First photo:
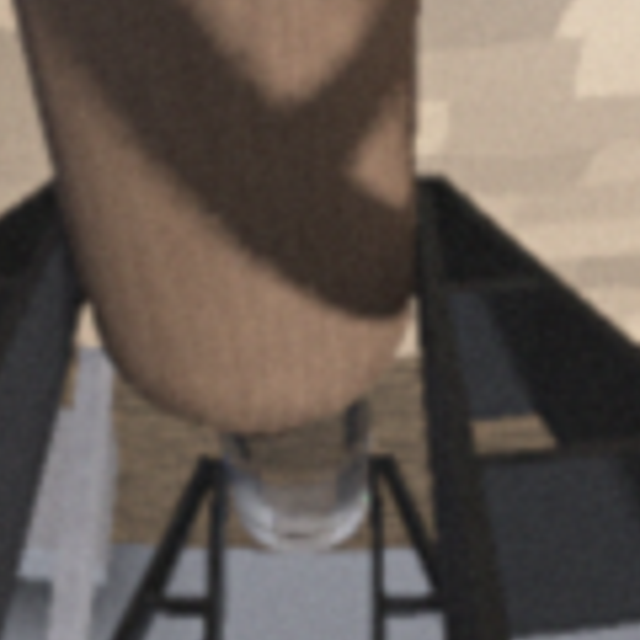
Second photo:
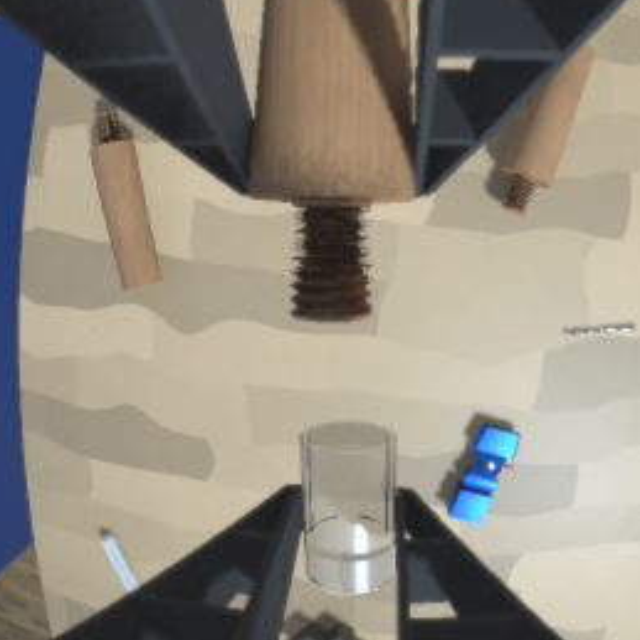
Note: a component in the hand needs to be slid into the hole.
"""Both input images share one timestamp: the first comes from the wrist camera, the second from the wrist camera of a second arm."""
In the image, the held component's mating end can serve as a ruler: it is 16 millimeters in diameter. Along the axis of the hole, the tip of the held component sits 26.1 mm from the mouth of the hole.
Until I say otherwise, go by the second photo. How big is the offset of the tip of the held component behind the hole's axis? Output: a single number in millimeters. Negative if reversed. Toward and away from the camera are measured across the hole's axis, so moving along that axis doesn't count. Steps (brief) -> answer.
The second photo: tip at (331, 316), hole at (348, 436)
The first photo: tip at (261, 380), hole at (293, 421)
Let g be the gap along the axis, d the offset away from the second photo's camera, and s the offset to the right in the second photo
s ≈ -3.1 mm
In the second photo it looks 22.6 mm out along the axis: 0.93 g + 0.36 d = 22.6
In the first photo it looks 5.2 mm out along the axis: 0.37 g + 0.93 d = 5.2
Solving: g = 26.2 mm, d = -4.8 mm
Answer: -4.8

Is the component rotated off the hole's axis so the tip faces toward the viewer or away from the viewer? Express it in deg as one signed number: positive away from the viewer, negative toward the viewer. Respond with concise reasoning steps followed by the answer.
Tip at (331, 316)
50 mm back along its center line: (334, 56)
If it were straight, that would be at (333, 55)
The difference has a component of 0.8 px away from the viewer
At about 1.48 px/mm, that's 0.8 / 1.48 = 0.5 mm
Its rear end leans asin(0.5 / 50) = 1° that way, so its tip points toward the viewer
Answer: -1

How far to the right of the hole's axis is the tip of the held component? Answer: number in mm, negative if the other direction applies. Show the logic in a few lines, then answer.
Tip at (331, 316), hole at (348, 436)
Gap along the axis ≈ 26.1 mm
Pushed straight in, it lands at (332, 444)
Its miss has a component of 15.5 px to the left
Scale that way ≈ 5.04 px/mm
Offset = 15.5 / 5.04 = 3.1 mm
Answer: -3.1
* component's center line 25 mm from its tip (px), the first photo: (249, 280)
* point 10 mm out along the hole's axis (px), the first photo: (291, 394)
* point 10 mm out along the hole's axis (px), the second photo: (347, 390)
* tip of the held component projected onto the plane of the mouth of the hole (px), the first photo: (272, 454)
